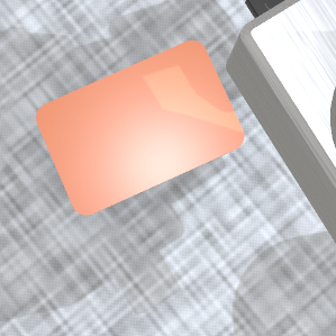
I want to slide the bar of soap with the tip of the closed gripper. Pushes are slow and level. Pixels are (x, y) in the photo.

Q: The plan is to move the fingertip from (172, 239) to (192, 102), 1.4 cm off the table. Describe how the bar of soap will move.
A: It slides, and turns counterclockwise by about 40° (seen from above).
